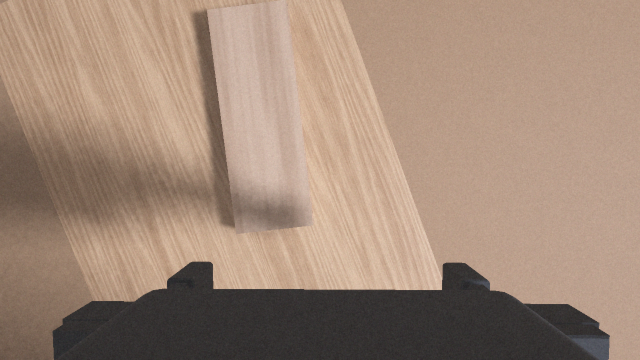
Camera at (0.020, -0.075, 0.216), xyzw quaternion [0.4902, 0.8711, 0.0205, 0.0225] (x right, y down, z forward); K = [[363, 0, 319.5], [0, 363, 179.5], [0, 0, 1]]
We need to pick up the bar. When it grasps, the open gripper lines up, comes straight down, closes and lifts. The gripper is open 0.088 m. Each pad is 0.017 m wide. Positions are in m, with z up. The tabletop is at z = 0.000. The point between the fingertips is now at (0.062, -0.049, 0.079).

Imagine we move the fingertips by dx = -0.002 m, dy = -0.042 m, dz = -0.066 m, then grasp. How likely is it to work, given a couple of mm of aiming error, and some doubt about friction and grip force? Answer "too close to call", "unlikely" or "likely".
too close to call

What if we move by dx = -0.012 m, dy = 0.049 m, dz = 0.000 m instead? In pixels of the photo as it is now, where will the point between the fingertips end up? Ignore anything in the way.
(451, 325)

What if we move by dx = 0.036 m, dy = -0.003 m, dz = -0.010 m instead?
(276, 346)

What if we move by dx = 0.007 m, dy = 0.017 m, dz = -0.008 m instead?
(354, 316)
